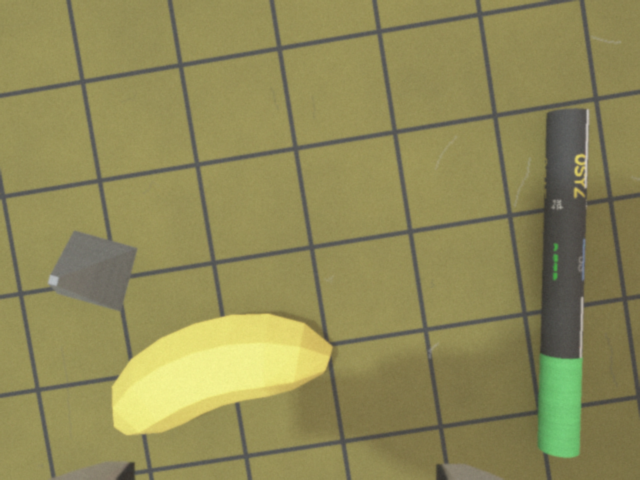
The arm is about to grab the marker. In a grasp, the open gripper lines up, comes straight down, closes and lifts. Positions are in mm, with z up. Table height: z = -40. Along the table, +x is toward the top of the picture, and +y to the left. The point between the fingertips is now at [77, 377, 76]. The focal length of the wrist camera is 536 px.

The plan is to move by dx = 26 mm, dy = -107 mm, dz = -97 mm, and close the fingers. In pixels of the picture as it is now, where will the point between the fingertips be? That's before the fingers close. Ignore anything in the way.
[575, 297]

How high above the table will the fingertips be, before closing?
19 mm

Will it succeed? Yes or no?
No

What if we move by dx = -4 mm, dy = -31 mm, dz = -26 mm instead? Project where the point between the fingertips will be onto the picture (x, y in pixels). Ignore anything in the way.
[410, 447]

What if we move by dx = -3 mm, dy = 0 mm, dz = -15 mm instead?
[289, 460]

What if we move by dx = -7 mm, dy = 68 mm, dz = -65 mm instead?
[103, 405]
